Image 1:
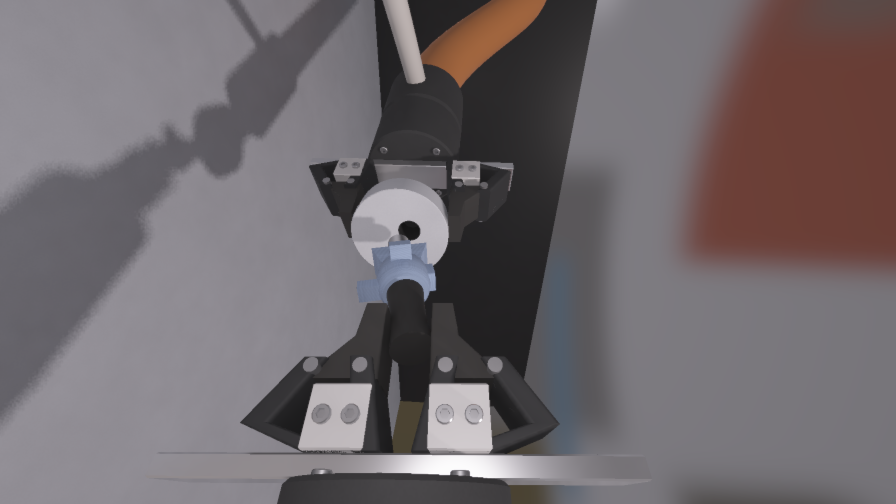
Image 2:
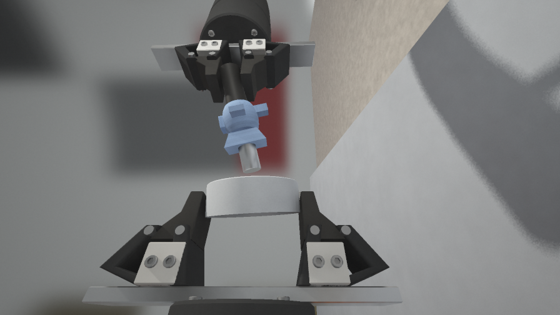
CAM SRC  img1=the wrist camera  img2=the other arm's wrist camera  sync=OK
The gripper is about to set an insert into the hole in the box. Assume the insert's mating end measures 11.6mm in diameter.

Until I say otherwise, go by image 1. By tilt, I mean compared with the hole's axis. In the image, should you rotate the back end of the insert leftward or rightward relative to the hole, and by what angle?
Leftward, 11°

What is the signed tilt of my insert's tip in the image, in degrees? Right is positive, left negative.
-11°

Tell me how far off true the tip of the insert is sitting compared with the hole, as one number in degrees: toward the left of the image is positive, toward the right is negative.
11°

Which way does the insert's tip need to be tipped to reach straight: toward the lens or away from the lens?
Toward the lens, by 5°.

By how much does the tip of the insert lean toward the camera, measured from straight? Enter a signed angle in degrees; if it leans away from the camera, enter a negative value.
-5°

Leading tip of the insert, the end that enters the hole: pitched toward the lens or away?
Away

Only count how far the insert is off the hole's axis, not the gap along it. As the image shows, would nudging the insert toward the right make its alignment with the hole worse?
No

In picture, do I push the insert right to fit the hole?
Yes

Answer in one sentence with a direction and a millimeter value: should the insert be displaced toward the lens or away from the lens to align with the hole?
It should be displaced 4.1 mm toward the lens.

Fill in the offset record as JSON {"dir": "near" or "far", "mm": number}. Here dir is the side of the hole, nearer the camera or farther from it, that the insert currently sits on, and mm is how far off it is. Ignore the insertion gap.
{"dir": "far", "mm": 4.1}
